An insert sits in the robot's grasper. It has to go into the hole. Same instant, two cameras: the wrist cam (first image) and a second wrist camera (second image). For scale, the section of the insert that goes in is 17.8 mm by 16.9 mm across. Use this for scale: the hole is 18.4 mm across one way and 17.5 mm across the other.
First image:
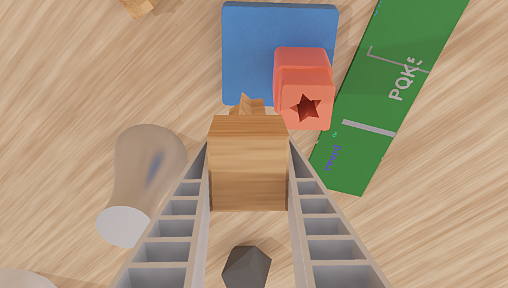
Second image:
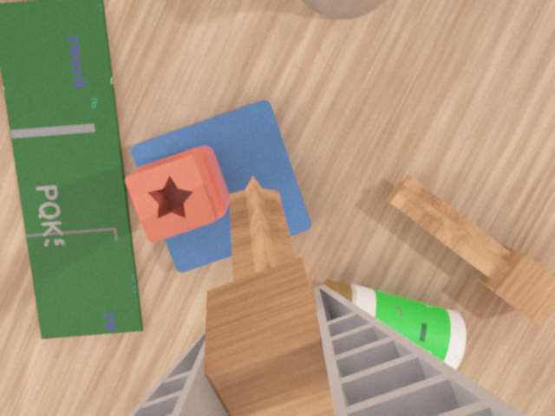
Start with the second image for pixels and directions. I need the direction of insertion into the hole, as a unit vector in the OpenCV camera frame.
[-0.02, -0.15, 0.99]

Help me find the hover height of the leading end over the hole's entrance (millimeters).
18.7

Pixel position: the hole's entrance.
(170, 199)

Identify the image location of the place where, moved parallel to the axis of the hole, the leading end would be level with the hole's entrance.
(255, 193)

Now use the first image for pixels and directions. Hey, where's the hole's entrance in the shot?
(306, 108)

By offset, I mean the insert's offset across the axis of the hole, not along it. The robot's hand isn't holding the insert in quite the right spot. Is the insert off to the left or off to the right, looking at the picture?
It's off to the left.

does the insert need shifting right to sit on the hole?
yes

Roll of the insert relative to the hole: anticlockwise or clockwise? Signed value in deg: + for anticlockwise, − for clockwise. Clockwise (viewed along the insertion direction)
1.9

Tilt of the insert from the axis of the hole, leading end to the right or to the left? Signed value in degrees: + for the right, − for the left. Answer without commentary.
-2.9

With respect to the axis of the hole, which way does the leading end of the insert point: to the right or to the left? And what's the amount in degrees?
2.9° left

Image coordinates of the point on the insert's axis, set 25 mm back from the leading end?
(248, 120)

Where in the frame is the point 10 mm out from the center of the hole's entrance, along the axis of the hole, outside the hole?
(308, 117)

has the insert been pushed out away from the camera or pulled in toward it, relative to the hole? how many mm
pulled in toward the camera, 13.3 mm

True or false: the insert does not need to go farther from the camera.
False

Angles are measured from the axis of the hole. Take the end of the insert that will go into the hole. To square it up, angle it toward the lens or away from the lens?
Toward the lens

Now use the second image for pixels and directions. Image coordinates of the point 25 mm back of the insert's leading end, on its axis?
(258, 231)

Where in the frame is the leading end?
(254, 199)

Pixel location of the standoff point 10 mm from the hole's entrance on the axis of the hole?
(165, 202)

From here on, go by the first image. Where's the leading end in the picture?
(247, 109)

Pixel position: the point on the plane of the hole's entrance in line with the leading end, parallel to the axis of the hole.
(248, 92)

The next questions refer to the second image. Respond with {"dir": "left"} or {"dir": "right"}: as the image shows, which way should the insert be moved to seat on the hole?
{"dir": "left"}

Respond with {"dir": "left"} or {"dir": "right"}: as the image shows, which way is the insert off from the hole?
{"dir": "right"}

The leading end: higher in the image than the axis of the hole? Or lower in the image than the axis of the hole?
Higher
